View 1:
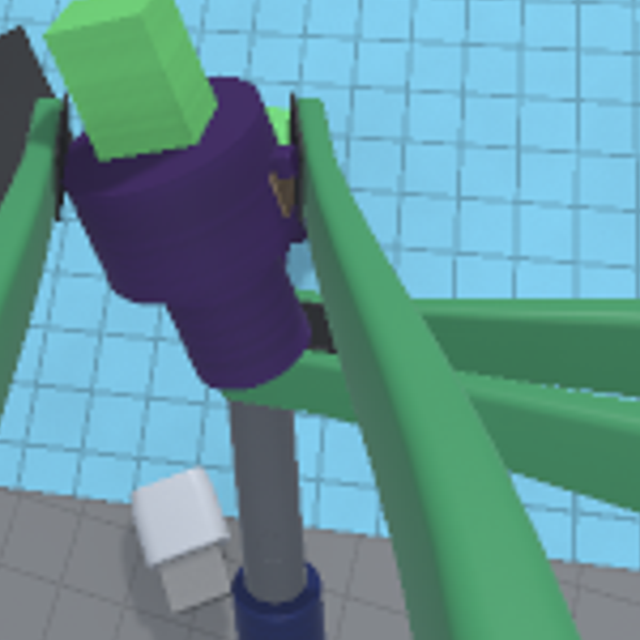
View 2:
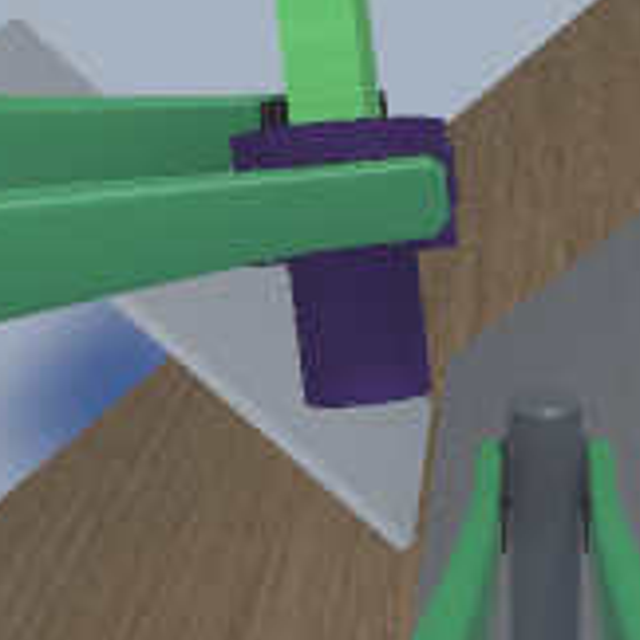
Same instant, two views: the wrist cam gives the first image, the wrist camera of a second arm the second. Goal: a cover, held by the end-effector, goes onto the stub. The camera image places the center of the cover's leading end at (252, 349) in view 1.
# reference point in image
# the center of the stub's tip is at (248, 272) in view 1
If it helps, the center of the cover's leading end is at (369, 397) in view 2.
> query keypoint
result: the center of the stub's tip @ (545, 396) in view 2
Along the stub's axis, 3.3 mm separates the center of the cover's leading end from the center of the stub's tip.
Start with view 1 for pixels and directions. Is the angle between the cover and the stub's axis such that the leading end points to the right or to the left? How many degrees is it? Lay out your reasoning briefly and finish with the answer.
Leading end at (252, 349)
50 mm back along its center line: (128, 61)
If it were straight, that would be at (224, 38)
The difference has a component of 98.5 px to the left
At about 7.36 px/mm, that's 98.5 / 7.36 = 13.4 mm
Its tail end leans asin(13.4 / 50) = 16° that way, so its leading end points to the right
Answer: Right, 16°
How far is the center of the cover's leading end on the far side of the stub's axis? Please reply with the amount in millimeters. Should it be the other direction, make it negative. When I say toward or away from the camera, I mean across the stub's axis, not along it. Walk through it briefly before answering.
View 1: leading end at (252, 349), stub at (248, 272)
View 2: leading end at (369, 397), stub at (545, 396)
Let g be the gap along the axis, d the offset away from view 1's camera, and s the offset to the right in view 1
s ≈ -0.4 mm
In view 1 it looks -11.3 mm out along the axis: 0.85 g + 0.53 d = -11.3
In view 2 it looks -25.3 mm across the axis (right is positive): 0.94 d + 0.33 s = -25.3
Solving: g = 3.4 mm, d = -26.8 mm
Answer: -26.8
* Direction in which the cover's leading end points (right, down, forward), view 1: [0.36, 0.87, 0.33]
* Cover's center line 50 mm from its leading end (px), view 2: (329, 47)
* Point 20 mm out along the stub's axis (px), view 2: (545, 270)
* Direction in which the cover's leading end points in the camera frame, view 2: [0.10, 0.99, 0.10]
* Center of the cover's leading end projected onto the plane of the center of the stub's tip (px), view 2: (370, 418)
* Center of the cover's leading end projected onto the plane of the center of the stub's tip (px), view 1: (254, 368)
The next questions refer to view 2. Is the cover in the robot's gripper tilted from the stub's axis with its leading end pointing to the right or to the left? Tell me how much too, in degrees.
Right, 5°
